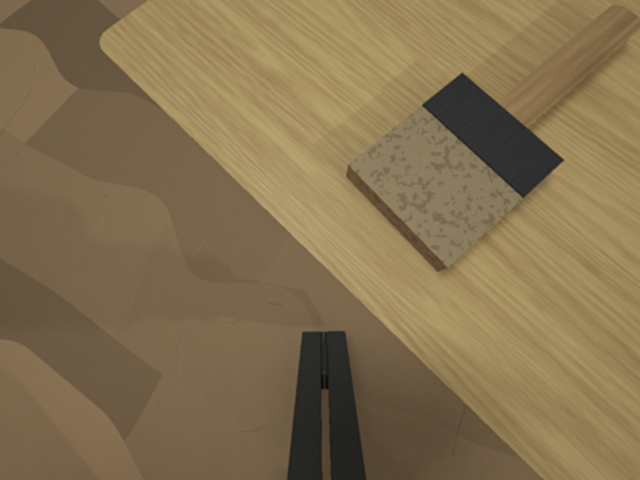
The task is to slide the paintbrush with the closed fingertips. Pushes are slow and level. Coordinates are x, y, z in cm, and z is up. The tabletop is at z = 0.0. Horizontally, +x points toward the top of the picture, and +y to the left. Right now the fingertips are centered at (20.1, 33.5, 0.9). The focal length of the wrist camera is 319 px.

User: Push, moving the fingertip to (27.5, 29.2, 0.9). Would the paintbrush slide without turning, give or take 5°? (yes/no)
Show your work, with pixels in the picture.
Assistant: The push goes from (323, 339) to (420, 164).
In the picture, it goes mostly up.
The center of mass is at (490, 134).
The push's line passes left of the center of mass.
Pushing up, left of the center of mass, turns it clockwise.
Answer: no
